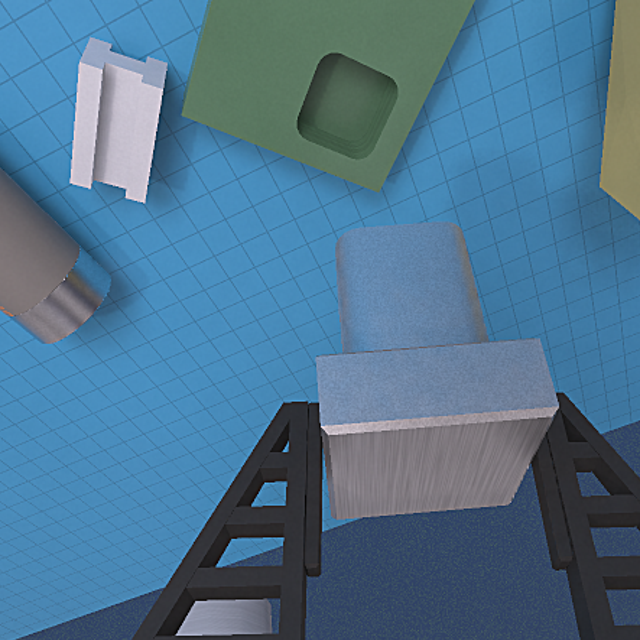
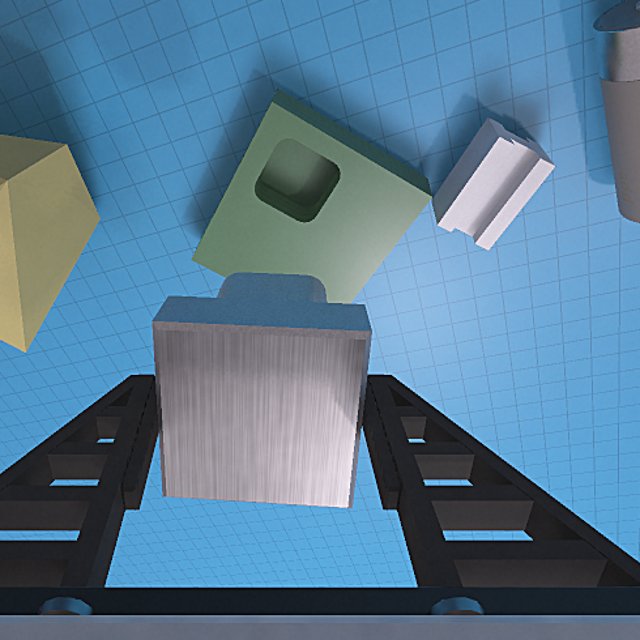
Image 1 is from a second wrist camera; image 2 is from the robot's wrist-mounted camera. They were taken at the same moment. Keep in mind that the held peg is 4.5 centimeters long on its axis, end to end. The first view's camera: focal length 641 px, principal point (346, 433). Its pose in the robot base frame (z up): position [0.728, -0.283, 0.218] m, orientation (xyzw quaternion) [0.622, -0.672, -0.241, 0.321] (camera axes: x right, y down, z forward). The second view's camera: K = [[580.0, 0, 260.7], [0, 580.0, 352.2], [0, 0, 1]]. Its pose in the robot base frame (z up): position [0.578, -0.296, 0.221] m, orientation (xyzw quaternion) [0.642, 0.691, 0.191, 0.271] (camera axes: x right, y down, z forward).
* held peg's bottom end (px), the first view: (397, 272)
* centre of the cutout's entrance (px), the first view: (347, 109)
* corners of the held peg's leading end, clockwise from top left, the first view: (334, 229), (467, 219), (451, 307), (338, 316)
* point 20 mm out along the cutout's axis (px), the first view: (357, 137)
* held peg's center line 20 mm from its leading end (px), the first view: (410, 353)
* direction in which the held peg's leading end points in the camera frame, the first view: [-0.08, -0.87, 0.49]
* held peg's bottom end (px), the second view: (272, 323)
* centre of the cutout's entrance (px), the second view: (296, 182)
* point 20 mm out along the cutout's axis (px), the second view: (291, 206)
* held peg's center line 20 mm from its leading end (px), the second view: (267, 360)
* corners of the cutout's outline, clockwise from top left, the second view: (282, 132), (346, 169), (309, 227), (249, 194)
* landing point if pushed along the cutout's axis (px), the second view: (300, 183)
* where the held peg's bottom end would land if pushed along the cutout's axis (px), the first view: (342, 108)

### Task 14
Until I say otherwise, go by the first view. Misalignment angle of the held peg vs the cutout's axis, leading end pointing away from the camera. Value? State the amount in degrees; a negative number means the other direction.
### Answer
-12

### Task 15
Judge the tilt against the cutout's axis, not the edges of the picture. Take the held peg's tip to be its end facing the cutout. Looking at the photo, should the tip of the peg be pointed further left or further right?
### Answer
It should be pointed further left.

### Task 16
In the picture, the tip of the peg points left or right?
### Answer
right

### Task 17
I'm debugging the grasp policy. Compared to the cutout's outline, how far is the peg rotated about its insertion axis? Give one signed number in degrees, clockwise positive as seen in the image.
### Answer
-28°

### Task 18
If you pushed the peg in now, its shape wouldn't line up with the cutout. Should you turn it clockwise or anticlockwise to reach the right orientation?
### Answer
Turn it clockwise.

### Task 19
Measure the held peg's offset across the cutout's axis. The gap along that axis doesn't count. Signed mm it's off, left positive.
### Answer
1 mm

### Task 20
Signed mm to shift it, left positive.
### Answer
-1 mm

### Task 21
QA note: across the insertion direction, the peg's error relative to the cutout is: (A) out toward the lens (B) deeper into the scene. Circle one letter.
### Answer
A

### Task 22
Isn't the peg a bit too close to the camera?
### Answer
Yes
